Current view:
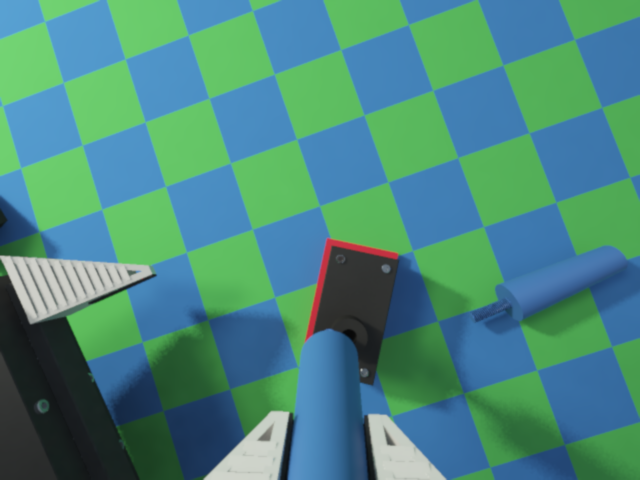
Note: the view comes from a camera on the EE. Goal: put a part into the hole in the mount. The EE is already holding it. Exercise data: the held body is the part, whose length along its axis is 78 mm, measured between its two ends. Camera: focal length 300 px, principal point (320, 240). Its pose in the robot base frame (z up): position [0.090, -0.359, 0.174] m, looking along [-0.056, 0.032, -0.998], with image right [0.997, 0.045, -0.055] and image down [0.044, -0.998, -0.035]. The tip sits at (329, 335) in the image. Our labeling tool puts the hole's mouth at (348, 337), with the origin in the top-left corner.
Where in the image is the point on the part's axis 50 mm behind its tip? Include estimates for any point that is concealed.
(328, 411)
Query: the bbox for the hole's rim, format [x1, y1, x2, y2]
[340, 329, 357, 345]
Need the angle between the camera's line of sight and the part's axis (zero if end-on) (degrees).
22°
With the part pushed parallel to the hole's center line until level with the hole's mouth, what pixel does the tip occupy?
(329, 331)
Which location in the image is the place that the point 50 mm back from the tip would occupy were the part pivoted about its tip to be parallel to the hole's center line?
(324, 390)
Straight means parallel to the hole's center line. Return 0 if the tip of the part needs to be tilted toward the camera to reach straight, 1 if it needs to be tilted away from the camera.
1
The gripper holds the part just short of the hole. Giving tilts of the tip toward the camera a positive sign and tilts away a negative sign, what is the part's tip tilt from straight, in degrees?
+7°
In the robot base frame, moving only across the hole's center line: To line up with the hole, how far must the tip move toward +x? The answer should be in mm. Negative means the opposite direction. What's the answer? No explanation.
+9
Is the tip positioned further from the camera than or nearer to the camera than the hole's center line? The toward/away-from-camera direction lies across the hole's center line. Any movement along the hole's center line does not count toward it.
nearer
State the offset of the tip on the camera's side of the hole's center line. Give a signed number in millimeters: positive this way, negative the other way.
+3
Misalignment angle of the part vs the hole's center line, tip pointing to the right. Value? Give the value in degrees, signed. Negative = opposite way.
-1
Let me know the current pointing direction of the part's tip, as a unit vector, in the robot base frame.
[-0.02, 0.11, -0.99]
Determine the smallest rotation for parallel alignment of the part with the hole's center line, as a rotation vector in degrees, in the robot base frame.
[-6, -1, 0]
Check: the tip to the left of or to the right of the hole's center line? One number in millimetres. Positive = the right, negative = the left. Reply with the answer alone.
-8
